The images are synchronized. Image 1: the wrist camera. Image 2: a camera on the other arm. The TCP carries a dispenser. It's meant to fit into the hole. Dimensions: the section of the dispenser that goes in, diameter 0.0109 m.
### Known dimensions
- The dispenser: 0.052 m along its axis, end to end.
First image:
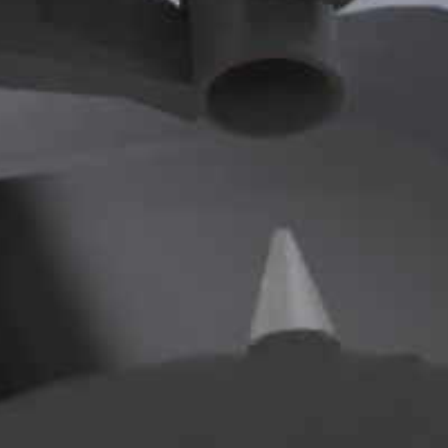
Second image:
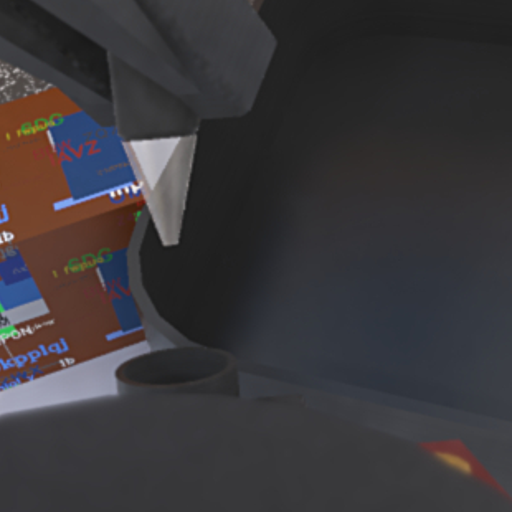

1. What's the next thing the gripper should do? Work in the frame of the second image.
It's lined up and straight, so guide it straight in.
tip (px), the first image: [282, 233]
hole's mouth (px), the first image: [270, 98]
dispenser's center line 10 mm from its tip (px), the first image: [289, 305]
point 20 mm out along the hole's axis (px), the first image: [283, 233]
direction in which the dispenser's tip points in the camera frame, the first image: [-0.11, -0.93, 0.34]
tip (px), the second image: [170, 243]
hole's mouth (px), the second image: [176, 365]
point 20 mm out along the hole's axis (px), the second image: [161, 240]
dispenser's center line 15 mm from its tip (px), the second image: [159, 140]
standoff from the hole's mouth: 19.2 mm
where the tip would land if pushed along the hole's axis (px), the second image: [183, 363]
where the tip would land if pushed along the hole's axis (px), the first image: [270, 105]
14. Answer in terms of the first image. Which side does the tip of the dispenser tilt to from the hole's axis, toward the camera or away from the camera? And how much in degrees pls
0°
